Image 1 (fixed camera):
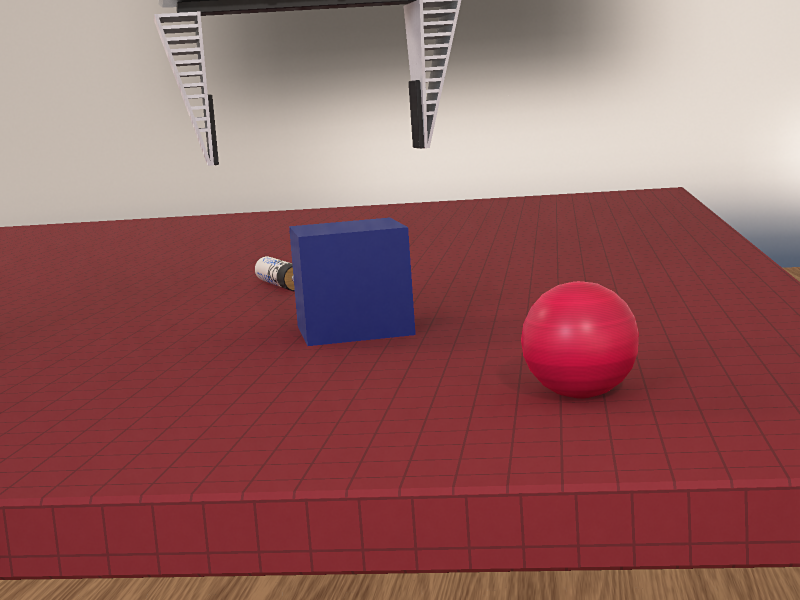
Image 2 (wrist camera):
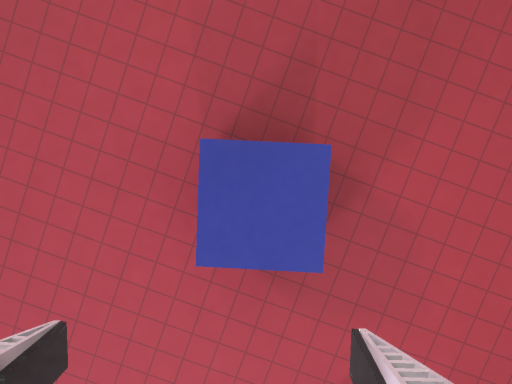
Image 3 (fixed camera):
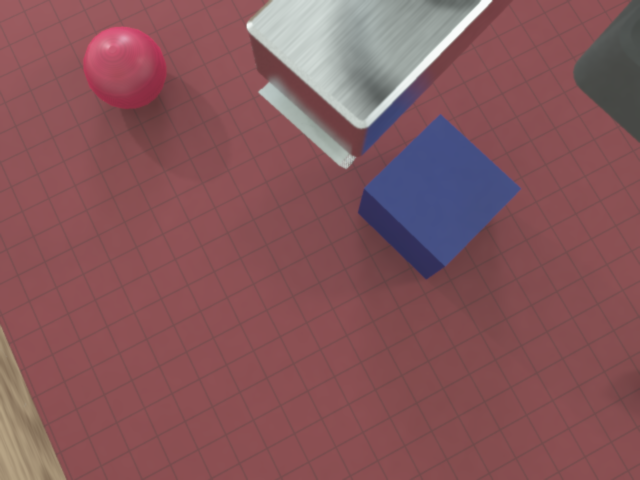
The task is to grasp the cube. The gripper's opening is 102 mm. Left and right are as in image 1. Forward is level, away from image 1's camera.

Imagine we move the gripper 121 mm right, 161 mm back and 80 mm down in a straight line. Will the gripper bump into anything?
No
